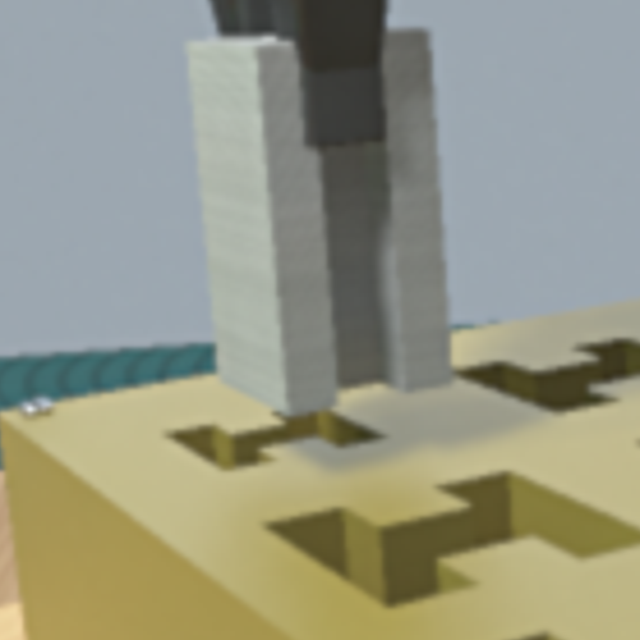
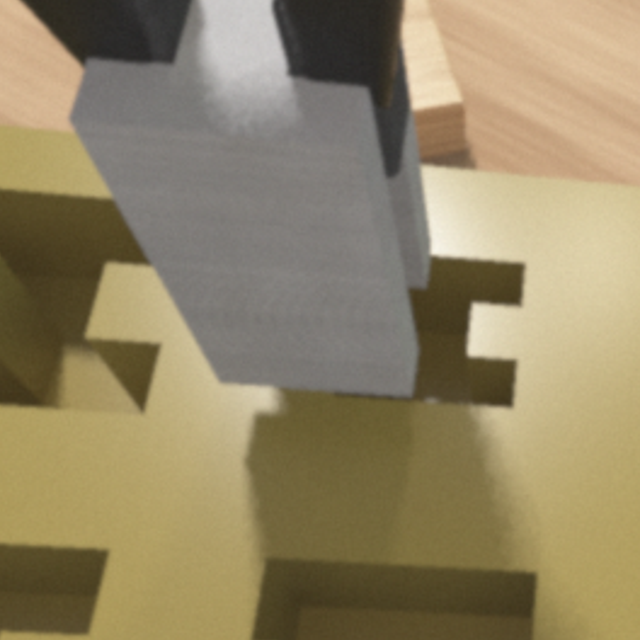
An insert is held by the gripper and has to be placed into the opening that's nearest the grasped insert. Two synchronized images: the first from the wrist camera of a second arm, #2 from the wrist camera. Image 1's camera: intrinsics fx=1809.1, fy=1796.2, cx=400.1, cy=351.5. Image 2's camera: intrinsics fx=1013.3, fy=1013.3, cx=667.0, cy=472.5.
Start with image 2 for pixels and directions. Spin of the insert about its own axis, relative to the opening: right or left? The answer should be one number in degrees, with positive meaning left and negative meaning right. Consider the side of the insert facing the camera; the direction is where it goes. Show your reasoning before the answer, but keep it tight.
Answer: Across its tip, its midline runs from (237, 303) to (422, 318)
Matched to the opening, that would run from (237, 303) to (422, 318)
So it's rolled about 0°
Answer: 0
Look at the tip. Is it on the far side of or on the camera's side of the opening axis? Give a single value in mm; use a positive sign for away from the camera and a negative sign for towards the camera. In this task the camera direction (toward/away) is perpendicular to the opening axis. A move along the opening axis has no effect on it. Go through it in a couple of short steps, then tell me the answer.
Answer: Image 2: tip at (330, 311), opening at (433, 326)
Image 1: tip at (333, 383), opening at (273, 435)
Let g be the gap along the axis, d the offset away from image 2's camera, and s the offset to the right in image 2
s ≈ -14.2 mm
In image 2 it looks 3.9 mm out along the axis: 0.53 g + 0.85 d + 0.07 s = 3.9
In image 1 it looks 6.9 mm out along the axis: 0.97 g - 0.17 d + 0.2 s = 6.9
Solving: g = 10.0 mm, d = -0.5 mm
Answer: -0.5
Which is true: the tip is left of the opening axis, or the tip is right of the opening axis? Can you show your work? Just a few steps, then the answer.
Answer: Tip at (330, 311), opening at (433, 326)
Gap along the axis ≈ 10.0 mm
Pushed straight in, it lands at (342, 346)
Its miss has a component of 94.0 px left
Scale that way ≈ 6.64 px/mm
Offset = 94.0 / 6.64 = 14.2 mm
Answer: left
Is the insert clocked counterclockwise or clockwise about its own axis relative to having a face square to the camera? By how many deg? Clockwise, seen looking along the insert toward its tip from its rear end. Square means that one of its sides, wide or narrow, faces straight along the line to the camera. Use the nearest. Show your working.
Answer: Across its tip, its midline runs from (237, 303) to (422, 318)
Square to the camera, that would run from (238, 334) to (419, 288)
So it's rolled about 23° clockwise
Answer: 23° clockwise
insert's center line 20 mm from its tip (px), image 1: (322, 249)
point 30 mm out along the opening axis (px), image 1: (256, 244)
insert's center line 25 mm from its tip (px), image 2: (294, 199)
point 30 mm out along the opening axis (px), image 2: (414, 203)
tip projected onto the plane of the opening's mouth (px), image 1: (339, 448)
